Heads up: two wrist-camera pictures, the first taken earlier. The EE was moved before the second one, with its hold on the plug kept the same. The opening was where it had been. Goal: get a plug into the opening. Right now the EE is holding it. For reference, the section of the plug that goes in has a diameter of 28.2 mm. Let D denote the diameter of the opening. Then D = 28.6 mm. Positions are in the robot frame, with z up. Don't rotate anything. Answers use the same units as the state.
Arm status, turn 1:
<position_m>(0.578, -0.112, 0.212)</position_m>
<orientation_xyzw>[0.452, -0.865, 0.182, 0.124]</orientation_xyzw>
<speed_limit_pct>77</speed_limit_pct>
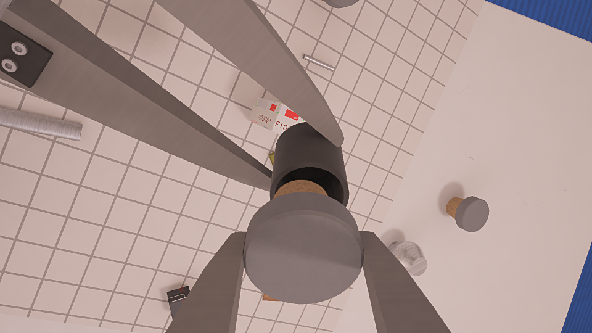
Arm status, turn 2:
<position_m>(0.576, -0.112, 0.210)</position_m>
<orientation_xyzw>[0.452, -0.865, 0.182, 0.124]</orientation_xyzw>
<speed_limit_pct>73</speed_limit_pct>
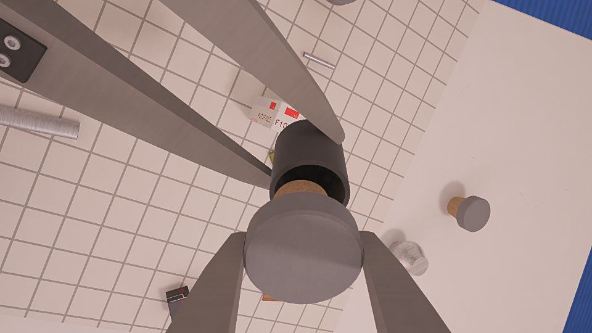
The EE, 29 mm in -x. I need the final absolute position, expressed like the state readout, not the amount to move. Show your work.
Now at (0.576, -0.112, 0.210)
Move by (-0.029, 0.000, 0.000)
x: 0.576 - 0.029 = 0.547
y: -0.112 + 0.000 = -0.112
z: 0.210 + 0.000 = 0.210
So: (0.547, -0.112, 0.210)
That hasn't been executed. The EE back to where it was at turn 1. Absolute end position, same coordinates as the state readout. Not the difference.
(0.578, -0.112, 0.212)
